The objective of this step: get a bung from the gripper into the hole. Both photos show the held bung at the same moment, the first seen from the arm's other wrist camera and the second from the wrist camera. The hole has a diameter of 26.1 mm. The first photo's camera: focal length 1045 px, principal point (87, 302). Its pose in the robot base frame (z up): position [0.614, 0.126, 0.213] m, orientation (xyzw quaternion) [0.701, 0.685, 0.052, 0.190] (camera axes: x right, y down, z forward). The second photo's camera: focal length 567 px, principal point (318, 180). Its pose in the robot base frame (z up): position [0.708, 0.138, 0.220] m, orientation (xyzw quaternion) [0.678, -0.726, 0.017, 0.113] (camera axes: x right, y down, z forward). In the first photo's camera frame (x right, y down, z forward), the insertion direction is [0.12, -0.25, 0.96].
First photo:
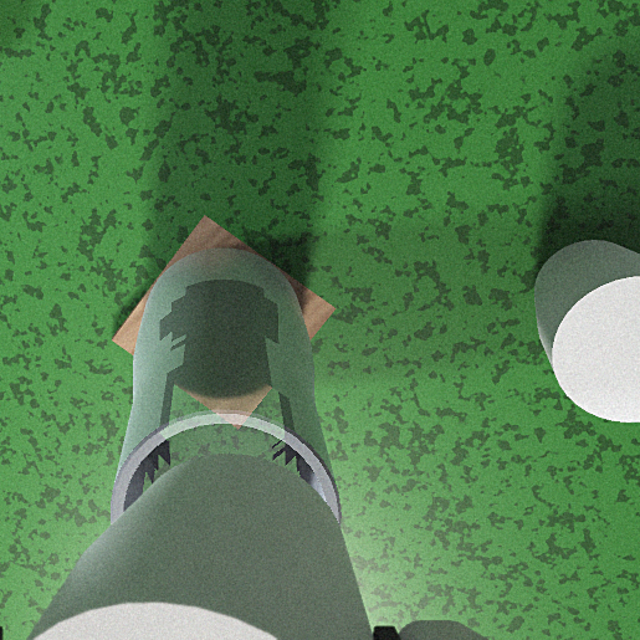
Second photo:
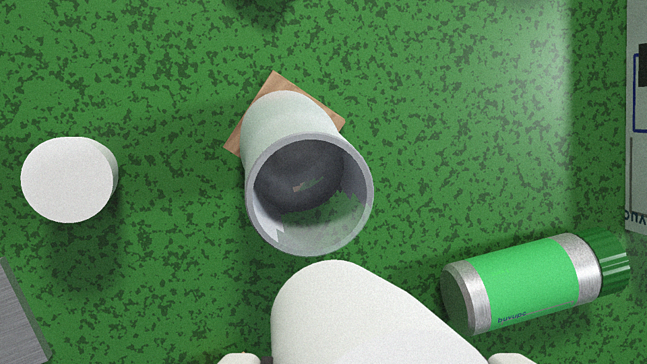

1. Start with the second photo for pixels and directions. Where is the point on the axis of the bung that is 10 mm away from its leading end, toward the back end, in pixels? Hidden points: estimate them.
(345, 343)
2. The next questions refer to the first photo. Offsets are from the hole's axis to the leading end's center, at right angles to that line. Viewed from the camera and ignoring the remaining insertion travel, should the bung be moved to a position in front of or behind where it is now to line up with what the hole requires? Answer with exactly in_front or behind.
behind
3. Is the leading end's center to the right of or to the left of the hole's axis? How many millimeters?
Right, 1.1 mm
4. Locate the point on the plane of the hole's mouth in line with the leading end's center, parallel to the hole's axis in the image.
(231, 426)
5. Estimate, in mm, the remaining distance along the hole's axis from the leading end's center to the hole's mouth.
33.6 mm
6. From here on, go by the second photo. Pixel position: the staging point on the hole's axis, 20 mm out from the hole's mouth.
(321, 222)
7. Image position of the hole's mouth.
(310, 196)
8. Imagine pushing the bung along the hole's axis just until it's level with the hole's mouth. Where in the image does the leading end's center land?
(308, 249)
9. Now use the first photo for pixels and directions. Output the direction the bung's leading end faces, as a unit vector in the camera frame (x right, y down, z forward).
[0.25, -0.25, 0.93]
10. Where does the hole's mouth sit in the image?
(224, 519)
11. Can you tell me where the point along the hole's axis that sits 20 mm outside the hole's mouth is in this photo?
(225, 600)
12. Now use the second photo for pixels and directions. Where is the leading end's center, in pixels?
(328, 315)
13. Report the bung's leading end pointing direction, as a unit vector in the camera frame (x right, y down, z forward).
[-0.25, -0.21, 0.94]
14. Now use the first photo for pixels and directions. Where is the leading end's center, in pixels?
(235, 554)
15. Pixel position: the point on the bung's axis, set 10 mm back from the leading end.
(221, 610)
